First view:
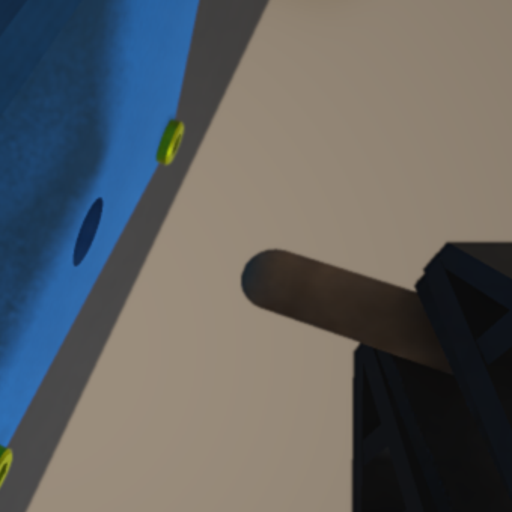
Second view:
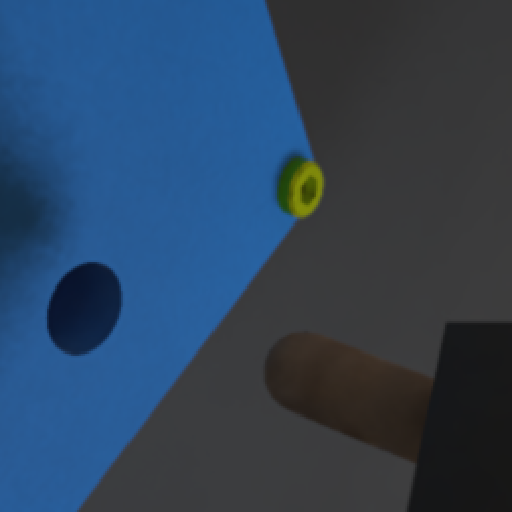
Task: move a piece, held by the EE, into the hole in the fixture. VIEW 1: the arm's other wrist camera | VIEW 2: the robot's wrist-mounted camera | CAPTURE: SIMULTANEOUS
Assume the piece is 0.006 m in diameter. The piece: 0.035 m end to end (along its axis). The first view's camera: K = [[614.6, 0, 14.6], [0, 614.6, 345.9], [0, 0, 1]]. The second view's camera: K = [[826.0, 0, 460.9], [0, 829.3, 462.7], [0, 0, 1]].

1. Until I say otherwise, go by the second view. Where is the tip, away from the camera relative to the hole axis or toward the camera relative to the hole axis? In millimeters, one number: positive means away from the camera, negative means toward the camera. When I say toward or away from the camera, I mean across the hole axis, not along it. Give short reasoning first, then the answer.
The second view: tip at [272, 359], hole at [86, 309]
The first view: tip at [243, 269], hole at [88, 232]
Let g be the gap along the axis, d the offset away from the second view's camera, and s the offset downward in the second view
s ≈ -2.1 mm
In the second view it looks 12.6 mm out along the axis: 0.75 g + 0.66 d + 0.01 s = 12.6
In the first view it looks 15.7 mm out along the axis: 0.97 g + 0.22 d - 0.05 s = 15.7
Solving: g = 15.8 mm, d = 1.1 mm
Answer: 1.1

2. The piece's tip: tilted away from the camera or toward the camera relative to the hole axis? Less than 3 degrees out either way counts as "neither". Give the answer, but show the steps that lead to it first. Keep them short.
If it were straight, the piece would be seen about 60° from end-on
It's seen about 59° from end-on
Its tail end leans 60 - 59 = 1° toward the camera, so its tip points away from the camera
Answer: neither

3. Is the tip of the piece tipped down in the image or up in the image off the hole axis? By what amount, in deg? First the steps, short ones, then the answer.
Tip at [272, 359]
10 mm back along its center line: [389, 406]
If it were straight, that would be at [389, 409]
The difference has a component of 2.9 px up in the image
At about 14.22 px/mm, that's 2.9 / 14.22 = 0.2 mm
Its tail end leans asin(0.2 / 10) = 1° that way, so its tip points down in the image
Answer: Down, 1 degree
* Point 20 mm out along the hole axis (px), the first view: [280, 302]
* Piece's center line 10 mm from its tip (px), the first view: [348, 304]
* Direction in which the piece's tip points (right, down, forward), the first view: [-0.89, -0.36, 0.28]
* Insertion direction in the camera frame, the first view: [-0.88, -0.38, 0.27]
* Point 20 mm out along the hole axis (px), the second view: [301, 404]
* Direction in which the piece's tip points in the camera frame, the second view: [-0.89, -0.36, 0.28]
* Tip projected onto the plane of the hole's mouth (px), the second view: [108, 289]
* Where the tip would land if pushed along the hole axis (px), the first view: [97, 217]
